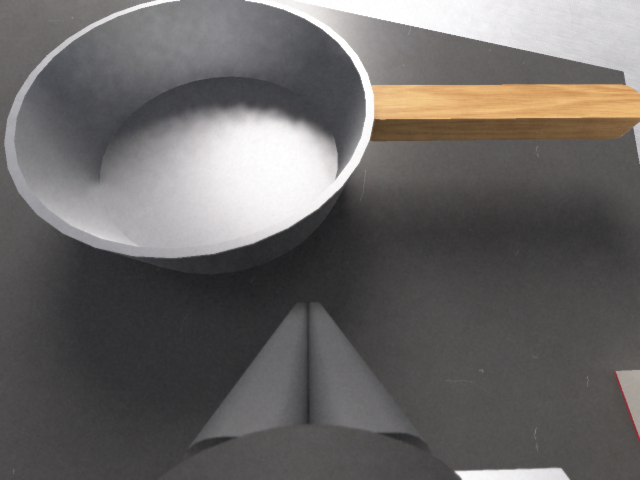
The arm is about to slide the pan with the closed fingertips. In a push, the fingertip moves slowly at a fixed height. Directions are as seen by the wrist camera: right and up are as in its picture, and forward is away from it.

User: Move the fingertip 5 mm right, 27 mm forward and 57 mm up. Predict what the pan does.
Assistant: It slides, and turns counterclockwise by about 15° (seen from above).

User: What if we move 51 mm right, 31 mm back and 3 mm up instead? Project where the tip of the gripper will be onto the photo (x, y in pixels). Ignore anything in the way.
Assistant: [473, 334]

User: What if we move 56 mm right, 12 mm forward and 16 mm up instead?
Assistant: [436, 276]
